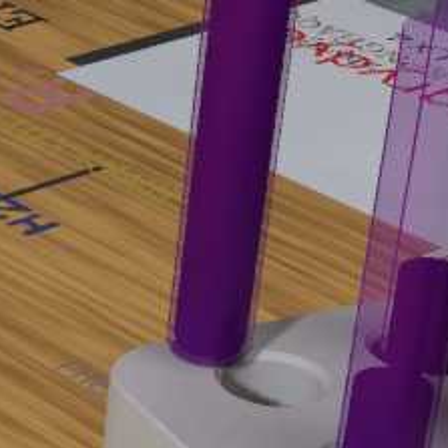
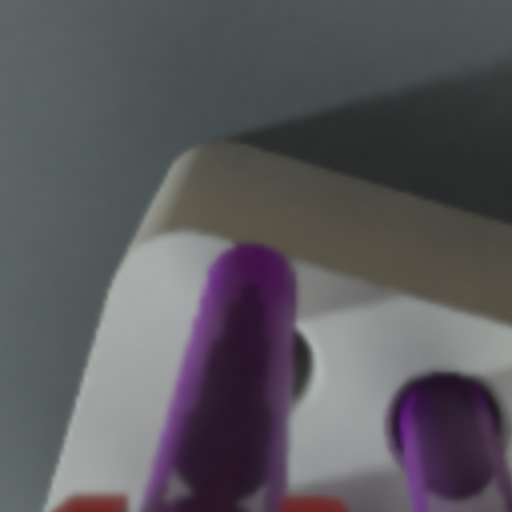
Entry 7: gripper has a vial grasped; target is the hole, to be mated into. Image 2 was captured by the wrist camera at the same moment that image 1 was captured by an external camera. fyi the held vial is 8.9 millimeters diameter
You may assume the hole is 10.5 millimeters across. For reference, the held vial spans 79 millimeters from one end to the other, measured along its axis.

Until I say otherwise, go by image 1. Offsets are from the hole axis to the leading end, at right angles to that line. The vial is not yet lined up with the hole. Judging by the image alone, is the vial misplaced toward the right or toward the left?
Toward the left
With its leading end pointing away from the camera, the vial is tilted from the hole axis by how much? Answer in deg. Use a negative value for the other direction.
0
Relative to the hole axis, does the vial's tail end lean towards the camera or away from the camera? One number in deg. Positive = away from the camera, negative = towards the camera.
0
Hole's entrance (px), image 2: (260, 369)
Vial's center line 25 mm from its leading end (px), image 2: (238, 365)
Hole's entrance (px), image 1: (273, 378)
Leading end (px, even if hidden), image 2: (251, 286)
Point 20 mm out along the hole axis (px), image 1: (298, 197)
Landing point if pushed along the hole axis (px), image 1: (208, 350)
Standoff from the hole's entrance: 0 mm
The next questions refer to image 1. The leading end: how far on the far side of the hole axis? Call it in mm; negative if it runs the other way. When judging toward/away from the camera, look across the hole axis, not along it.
4
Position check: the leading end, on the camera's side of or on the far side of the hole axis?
Far side
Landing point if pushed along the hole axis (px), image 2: (251, 285)
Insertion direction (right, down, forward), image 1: [-0.05, 0.86, 0.52]
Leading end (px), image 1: (208, 349)
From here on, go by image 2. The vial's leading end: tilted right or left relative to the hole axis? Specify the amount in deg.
0°
